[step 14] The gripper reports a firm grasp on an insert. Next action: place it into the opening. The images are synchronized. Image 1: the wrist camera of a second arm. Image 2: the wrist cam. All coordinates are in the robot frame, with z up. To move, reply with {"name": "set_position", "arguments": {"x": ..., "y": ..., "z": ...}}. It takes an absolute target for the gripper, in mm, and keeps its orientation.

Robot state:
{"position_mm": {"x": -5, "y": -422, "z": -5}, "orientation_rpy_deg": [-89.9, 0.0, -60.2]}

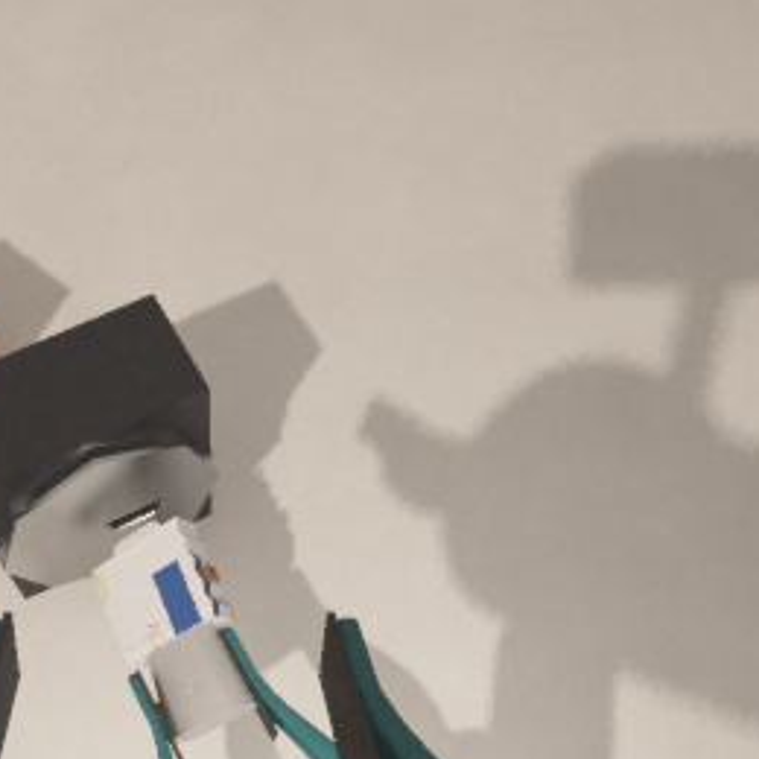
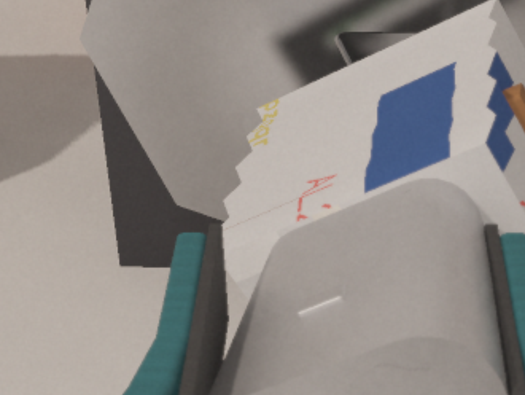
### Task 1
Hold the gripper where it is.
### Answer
{"name": "set_position", "arguments": {"x": -5, "y": -422, "z": -5}}
